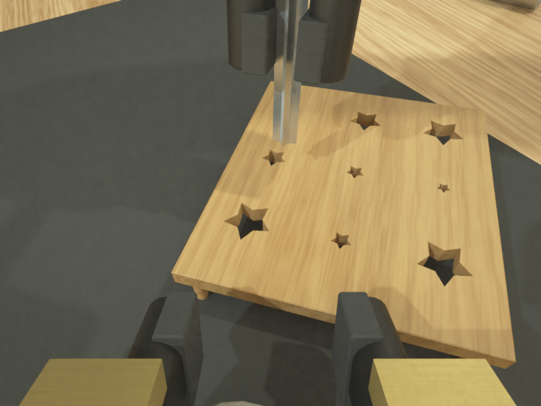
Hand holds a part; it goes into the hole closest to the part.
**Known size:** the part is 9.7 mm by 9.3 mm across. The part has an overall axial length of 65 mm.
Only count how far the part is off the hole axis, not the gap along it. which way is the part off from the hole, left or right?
right
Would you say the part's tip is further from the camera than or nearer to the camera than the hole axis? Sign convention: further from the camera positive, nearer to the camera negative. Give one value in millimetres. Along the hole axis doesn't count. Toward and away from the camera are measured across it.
-9
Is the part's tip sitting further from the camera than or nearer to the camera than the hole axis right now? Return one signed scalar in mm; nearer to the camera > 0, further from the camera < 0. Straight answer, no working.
9
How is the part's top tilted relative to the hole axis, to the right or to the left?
right
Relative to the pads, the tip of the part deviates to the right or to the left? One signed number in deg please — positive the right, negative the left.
0
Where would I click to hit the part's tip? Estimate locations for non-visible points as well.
x=285, y=139
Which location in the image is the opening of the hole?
x=274, y=157
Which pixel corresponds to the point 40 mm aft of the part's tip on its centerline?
x=290, y=38
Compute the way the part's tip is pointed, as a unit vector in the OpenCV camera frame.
[-0.01, 0.66, 0.75]
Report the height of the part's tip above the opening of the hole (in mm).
18 mm
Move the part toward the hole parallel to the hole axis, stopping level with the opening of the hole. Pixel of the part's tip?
x=284, y=170
